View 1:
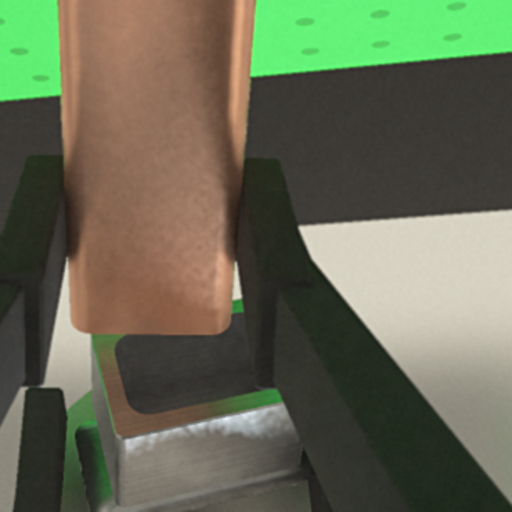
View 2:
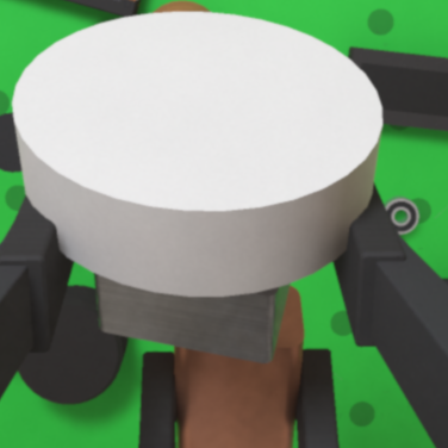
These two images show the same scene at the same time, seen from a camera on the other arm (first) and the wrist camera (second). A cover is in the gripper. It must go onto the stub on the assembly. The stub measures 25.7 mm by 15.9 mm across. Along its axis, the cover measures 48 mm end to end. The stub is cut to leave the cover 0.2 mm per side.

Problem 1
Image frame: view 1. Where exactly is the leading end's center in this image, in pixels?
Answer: [197, 360]
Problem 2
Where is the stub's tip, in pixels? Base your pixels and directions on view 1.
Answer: [151, 295]
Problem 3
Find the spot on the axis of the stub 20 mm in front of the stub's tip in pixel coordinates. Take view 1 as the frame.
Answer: [149, 375]
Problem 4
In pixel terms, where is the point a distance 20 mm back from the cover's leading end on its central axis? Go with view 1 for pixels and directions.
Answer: [193, 436]
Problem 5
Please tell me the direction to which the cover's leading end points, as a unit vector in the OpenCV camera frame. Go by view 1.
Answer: [0.04, -0.84, -0.54]
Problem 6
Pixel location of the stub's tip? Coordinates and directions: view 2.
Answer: [238, 315]
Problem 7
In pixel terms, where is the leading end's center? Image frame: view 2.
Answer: [198, 300]
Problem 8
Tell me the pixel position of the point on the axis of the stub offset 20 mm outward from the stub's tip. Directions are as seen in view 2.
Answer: [241, 245]
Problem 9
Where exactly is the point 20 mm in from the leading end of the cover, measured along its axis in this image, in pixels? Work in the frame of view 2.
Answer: [198, 224]
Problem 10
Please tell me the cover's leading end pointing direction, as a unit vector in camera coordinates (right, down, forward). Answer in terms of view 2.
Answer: [-0.04, 0.82, 0.58]
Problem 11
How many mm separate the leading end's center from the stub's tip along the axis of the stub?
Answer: 10.2 mm
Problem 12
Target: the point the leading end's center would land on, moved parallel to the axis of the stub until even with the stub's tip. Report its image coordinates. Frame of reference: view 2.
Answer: [199, 335]
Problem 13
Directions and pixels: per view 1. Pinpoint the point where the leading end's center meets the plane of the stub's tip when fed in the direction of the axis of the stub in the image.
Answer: [200, 318]
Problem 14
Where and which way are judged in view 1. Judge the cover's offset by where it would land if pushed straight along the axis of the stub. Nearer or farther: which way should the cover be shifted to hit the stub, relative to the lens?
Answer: Farther
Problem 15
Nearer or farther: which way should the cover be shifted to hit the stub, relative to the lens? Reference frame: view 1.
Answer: Farther
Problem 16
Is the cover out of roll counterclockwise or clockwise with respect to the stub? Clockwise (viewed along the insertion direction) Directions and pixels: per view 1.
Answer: Clockwise
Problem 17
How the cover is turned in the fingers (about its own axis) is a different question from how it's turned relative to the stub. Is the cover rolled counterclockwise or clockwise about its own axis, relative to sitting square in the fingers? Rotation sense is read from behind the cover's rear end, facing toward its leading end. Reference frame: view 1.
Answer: Clockwise
